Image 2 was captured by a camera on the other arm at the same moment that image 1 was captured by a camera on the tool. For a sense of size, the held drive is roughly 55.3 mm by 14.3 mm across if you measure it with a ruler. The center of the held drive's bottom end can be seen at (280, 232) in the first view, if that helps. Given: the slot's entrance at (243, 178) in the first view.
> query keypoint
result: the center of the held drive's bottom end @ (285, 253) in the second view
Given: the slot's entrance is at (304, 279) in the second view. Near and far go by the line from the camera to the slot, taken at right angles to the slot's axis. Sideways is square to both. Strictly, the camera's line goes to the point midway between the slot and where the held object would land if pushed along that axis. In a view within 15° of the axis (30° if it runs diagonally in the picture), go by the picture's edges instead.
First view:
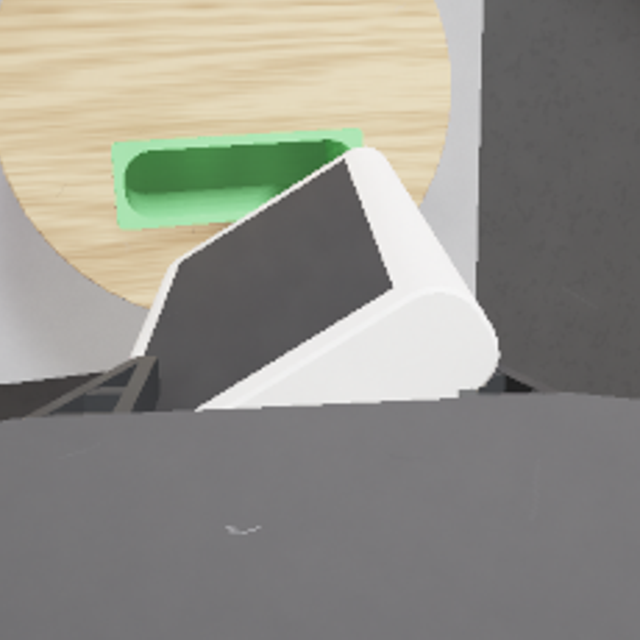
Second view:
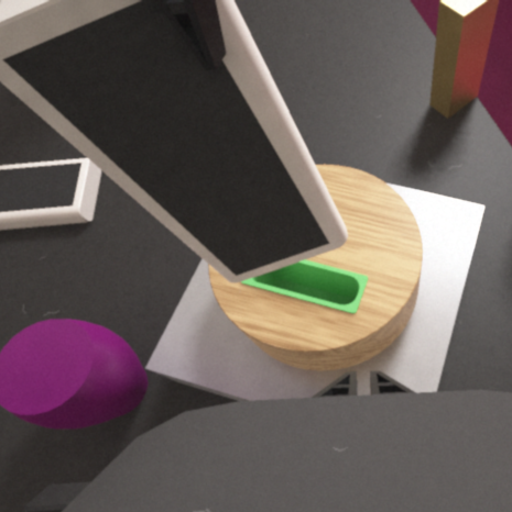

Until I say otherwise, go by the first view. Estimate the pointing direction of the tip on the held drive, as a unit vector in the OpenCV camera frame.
[-0.08, -0.27, 0.96]
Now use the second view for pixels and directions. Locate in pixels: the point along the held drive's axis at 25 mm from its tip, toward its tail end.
(255, 214)
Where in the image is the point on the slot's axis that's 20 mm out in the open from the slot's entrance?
(294, 259)
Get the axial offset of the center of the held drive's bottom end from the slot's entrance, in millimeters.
35
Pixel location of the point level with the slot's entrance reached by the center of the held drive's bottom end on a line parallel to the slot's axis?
(303, 288)
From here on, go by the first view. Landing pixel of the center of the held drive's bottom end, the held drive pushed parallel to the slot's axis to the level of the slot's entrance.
(251, 198)
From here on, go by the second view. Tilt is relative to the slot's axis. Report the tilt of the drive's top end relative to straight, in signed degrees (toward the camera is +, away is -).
-9°
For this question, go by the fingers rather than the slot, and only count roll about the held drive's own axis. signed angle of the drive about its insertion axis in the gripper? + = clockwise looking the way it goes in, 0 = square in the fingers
-31°
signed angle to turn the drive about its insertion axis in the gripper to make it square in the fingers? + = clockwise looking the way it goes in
+31°
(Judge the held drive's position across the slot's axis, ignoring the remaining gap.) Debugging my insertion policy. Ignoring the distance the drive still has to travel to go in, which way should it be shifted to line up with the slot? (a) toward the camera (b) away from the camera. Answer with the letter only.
b
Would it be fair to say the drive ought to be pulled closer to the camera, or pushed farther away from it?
pushed
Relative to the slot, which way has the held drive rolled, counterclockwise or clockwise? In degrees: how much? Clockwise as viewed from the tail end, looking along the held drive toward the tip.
31 deg counterclockwise
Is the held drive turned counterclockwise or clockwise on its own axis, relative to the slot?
Counterclockwise
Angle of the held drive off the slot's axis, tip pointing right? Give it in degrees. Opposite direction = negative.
+9
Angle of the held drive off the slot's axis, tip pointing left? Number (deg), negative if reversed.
-9
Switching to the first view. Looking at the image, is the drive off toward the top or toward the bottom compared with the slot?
It's off toward the bottom of the image.
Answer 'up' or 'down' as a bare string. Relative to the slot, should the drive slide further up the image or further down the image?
up
